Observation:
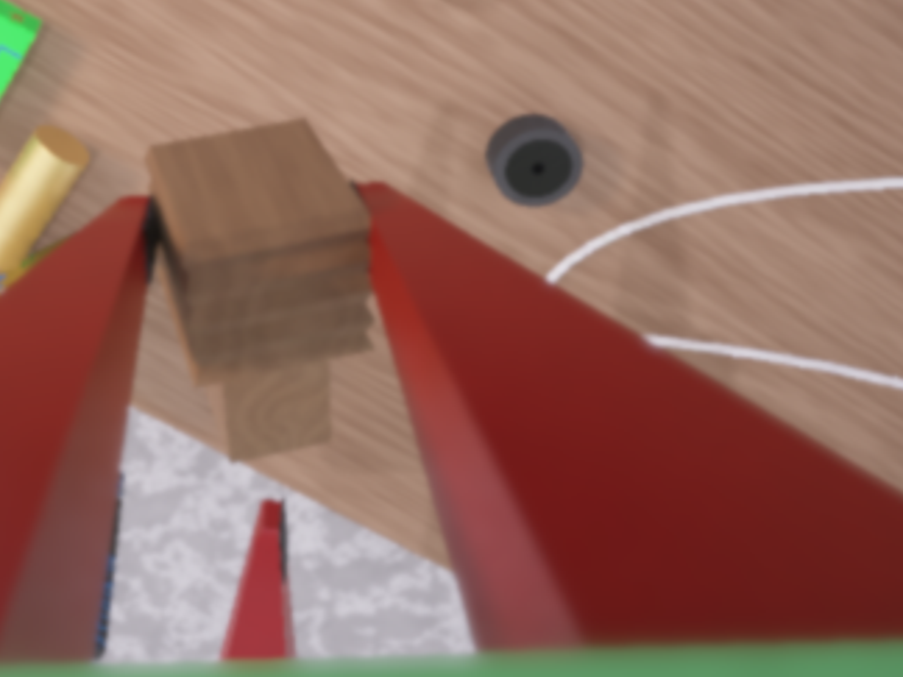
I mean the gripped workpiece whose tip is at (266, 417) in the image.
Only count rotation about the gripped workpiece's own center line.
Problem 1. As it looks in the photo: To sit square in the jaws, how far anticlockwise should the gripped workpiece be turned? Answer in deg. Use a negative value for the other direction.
-13.4
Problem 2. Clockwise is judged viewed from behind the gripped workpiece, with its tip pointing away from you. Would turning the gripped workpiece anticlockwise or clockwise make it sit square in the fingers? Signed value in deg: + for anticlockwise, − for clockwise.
-13.4
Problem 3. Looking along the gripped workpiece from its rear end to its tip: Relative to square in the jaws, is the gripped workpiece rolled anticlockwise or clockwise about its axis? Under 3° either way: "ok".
Anticlockwise
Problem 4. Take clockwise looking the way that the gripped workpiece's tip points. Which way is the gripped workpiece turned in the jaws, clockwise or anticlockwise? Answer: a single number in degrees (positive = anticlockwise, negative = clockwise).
13.4
